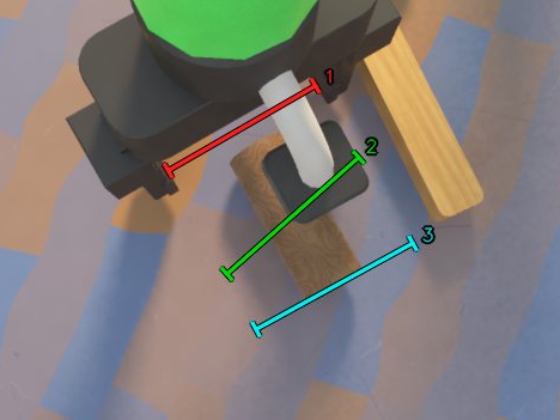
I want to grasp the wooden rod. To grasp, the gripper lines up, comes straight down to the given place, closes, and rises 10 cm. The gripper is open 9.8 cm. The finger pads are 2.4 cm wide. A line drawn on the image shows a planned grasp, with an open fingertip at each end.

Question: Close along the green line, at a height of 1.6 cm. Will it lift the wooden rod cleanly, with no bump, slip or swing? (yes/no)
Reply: yes
